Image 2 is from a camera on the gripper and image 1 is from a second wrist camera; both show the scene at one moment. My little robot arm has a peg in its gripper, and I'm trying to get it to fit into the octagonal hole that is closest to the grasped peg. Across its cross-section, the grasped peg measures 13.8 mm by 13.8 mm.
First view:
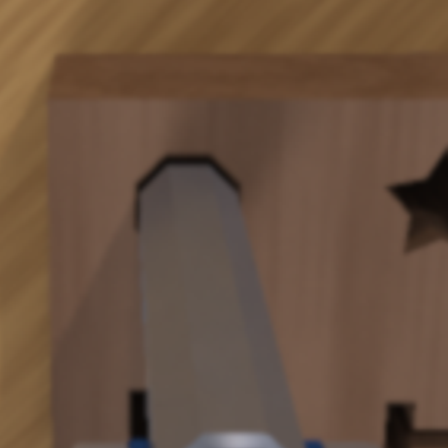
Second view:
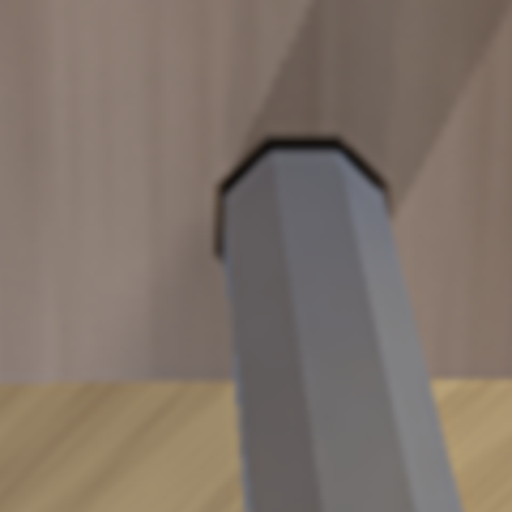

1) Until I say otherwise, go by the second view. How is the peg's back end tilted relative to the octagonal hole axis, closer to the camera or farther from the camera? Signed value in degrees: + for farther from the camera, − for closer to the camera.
0
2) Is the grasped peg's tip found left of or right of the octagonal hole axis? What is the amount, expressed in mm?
0.1 mm right
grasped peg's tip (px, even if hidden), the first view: [187, 210]
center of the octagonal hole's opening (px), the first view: [186, 205]
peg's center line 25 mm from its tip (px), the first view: [195, 263]
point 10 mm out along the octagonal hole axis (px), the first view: [189, 225]
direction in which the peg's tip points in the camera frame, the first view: [0.01, -0.39, 0.92]
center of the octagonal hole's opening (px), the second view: [301, 219]
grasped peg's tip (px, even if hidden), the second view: [302, 223]
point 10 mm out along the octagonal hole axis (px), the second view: [307, 258]
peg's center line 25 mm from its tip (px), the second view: [319, 328]
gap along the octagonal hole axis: 1.8 mm
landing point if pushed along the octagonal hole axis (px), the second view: [301, 216]
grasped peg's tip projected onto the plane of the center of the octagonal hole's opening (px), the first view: [186, 207]
